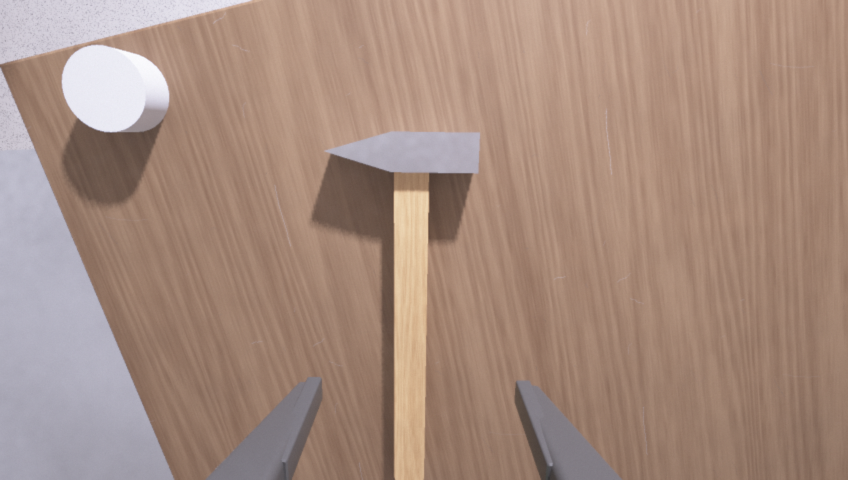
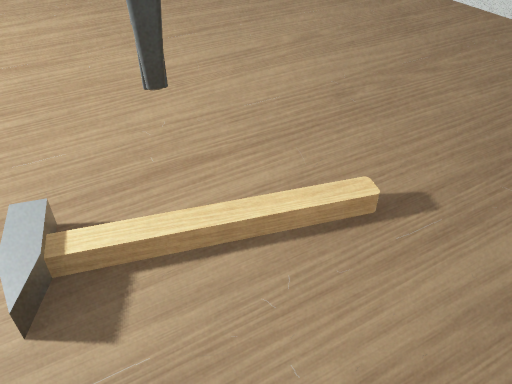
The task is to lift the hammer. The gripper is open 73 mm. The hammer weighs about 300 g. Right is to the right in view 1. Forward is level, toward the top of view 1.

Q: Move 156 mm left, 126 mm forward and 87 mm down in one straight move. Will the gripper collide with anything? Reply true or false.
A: false

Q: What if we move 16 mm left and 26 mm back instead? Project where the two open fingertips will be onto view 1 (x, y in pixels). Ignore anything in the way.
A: (286, 446) and (472, 449)

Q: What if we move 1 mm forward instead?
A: (322, 386) and (514, 389)

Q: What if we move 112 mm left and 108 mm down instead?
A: (179, 290) and (298, 292)

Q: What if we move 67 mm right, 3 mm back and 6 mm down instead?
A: (497, 387) and (682, 390)

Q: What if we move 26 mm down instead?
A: (335, 354) and (502, 357)

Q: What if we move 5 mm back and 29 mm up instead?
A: (302, 453) and (532, 457)

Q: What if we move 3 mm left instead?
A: (314, 388) and (506, 391)

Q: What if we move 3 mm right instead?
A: (330, 388) and (522, 391)
